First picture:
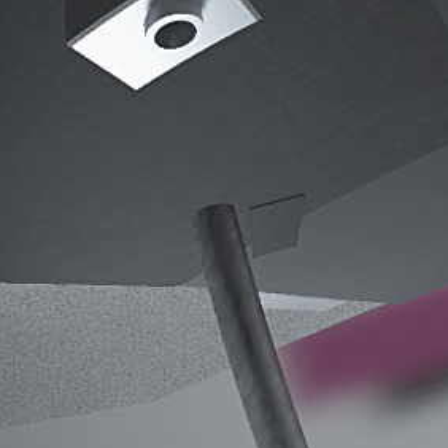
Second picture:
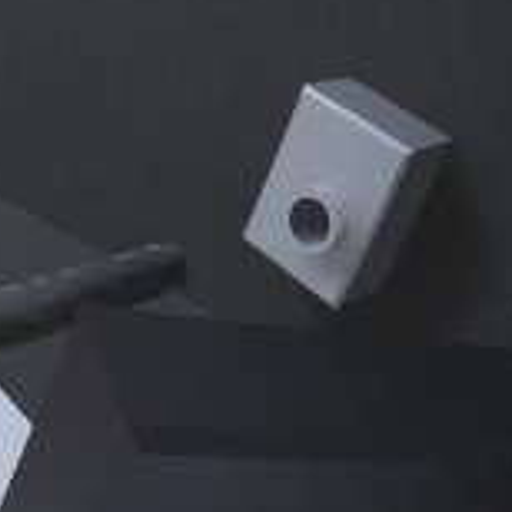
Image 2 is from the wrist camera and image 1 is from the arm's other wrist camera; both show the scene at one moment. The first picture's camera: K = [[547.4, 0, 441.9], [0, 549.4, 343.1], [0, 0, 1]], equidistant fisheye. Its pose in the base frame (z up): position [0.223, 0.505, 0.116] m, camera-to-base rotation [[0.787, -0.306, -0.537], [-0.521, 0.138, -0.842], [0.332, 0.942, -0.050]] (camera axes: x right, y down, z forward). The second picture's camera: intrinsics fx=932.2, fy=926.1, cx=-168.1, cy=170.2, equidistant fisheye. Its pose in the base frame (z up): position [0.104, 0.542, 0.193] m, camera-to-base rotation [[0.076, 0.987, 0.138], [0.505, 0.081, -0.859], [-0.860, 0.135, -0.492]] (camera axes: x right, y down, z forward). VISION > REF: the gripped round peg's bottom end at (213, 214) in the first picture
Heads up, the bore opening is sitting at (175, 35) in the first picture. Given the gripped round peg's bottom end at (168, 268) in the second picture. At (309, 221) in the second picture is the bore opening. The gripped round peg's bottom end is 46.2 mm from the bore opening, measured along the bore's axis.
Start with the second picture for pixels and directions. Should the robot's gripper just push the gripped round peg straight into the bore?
Yes. It's lined up and straight, so guide it straight in.
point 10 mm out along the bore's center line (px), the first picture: (180, 67)
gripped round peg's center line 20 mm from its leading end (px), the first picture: (239, 312)
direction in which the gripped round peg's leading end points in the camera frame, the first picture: [-0.33, -0.94, 0.05]
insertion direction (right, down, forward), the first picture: [-0.33, -0.94, 0.05]
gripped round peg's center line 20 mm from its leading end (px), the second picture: (86, 294)
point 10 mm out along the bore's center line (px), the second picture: (283, 230)
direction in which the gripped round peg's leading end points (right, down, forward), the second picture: [0.86, -0.13, 0.49]
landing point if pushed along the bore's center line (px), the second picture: (307, 220)
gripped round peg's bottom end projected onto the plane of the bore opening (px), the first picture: (176, 36)

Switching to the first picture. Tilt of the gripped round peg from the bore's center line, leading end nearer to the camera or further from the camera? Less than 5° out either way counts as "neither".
neither
